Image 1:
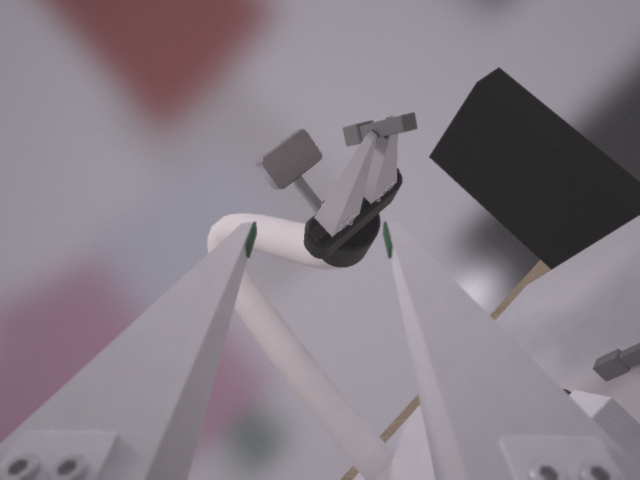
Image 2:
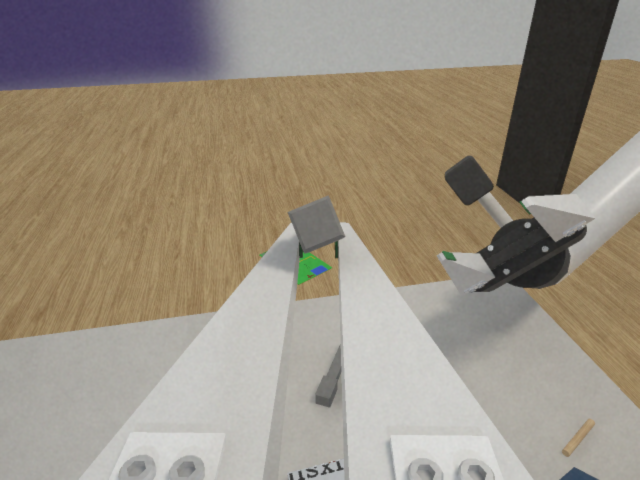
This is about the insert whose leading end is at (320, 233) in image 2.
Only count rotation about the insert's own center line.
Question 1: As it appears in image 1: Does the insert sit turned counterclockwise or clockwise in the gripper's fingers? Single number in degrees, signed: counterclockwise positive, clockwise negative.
-22.4

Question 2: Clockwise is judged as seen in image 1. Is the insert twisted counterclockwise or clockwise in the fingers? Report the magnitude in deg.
Clockwise, 22.4°

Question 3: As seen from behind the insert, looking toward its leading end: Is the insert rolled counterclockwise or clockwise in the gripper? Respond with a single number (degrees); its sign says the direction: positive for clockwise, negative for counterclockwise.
-22.4

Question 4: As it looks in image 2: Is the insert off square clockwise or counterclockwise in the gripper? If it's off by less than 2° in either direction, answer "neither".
Counterclockwise
